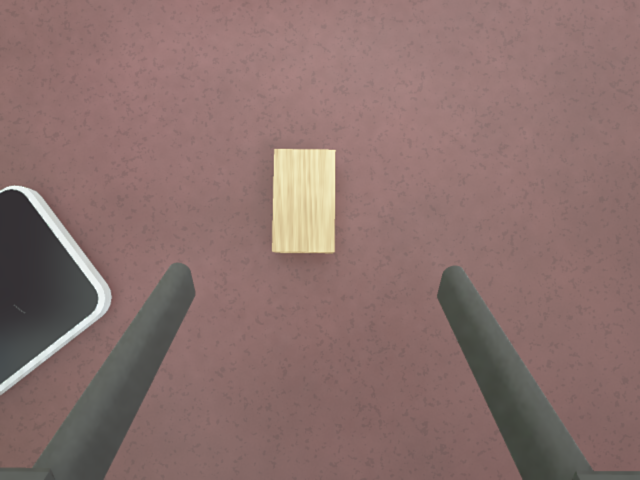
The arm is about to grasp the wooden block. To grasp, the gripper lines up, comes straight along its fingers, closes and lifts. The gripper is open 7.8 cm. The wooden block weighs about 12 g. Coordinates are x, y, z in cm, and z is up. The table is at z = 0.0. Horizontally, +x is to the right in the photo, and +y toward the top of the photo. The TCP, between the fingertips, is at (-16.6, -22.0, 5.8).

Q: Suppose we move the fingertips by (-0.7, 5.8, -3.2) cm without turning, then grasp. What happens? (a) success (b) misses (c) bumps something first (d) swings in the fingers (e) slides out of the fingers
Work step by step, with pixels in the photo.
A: Open fingertips: (210, 141) and (390, 144)
Their height above the table: 2.5 cm
Way in: clear.
Between the pads: nothing. They close 0.8 cm short of it.
Answer: b

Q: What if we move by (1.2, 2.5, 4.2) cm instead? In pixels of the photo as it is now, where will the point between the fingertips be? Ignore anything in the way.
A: (376, 162)

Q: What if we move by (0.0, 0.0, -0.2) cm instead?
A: (316, 279)

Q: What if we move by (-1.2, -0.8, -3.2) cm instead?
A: (286, 296)

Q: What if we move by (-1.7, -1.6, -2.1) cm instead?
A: (271, 319)
